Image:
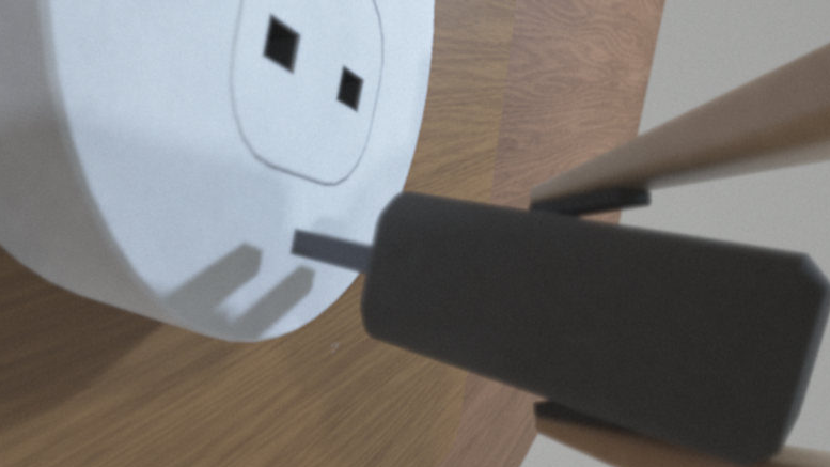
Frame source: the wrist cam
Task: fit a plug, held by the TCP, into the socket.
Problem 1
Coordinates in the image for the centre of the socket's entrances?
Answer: (319, 69)
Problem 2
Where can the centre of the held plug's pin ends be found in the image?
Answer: (346, 248)
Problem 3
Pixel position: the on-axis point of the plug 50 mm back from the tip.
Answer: (660, 324)
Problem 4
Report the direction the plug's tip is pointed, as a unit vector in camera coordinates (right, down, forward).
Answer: [-0.75, -0.23, 0.62]
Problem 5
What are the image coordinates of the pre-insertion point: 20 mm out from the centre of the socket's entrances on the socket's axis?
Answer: (435, 76)
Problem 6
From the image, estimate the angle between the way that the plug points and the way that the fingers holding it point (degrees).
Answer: 25°
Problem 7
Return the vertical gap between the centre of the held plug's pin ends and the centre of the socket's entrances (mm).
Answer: 6.9 mm
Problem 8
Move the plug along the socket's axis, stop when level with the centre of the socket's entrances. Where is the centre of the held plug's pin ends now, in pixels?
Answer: (312, 241)
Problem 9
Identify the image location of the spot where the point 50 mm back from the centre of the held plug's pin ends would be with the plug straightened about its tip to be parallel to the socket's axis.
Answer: (671, 316)
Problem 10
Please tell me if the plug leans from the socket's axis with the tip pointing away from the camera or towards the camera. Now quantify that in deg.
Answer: Away, 11°
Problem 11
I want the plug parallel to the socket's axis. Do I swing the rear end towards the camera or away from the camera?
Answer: Away
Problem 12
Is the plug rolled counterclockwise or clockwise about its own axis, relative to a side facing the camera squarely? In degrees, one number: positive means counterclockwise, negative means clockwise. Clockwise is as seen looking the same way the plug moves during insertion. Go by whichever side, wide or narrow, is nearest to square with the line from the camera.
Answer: +4
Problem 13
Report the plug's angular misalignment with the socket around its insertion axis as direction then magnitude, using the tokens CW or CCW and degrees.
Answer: CCW 2
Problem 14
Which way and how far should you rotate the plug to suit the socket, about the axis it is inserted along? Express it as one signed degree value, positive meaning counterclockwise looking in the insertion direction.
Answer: -2°
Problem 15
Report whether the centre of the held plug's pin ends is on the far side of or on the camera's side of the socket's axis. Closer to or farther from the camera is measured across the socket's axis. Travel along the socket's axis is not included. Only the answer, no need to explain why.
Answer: Far side
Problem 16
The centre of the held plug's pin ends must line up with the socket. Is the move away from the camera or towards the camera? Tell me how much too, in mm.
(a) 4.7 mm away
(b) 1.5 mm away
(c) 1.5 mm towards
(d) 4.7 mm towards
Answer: d
